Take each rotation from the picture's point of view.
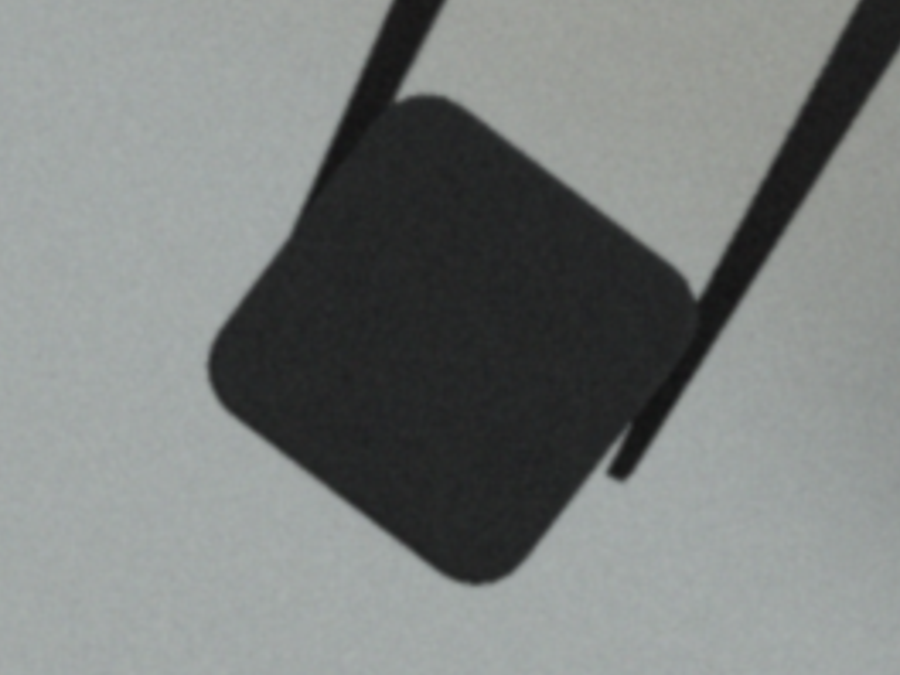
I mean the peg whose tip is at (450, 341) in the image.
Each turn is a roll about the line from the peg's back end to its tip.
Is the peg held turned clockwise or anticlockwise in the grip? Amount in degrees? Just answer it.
clockwise, 9°
